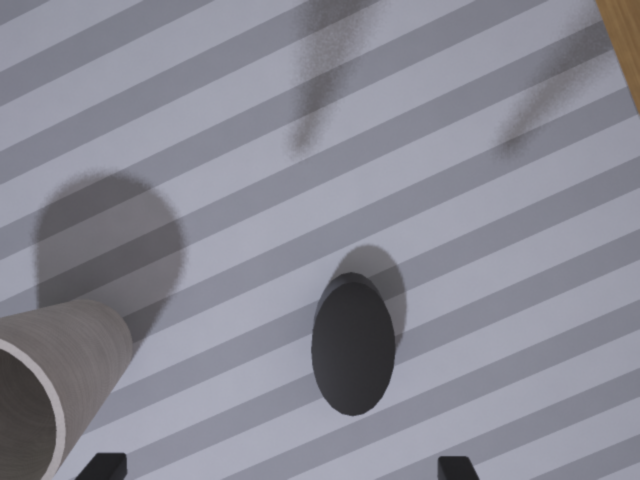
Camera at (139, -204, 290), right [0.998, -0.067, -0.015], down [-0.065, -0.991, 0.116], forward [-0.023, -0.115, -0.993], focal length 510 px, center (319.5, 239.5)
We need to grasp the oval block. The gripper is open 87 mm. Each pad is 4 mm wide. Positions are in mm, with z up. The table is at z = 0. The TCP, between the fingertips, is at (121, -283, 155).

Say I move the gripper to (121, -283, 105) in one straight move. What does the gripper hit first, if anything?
Nothing

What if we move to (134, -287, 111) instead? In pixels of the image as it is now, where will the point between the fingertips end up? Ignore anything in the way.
(328, 409)

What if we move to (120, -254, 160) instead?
(266, 372)
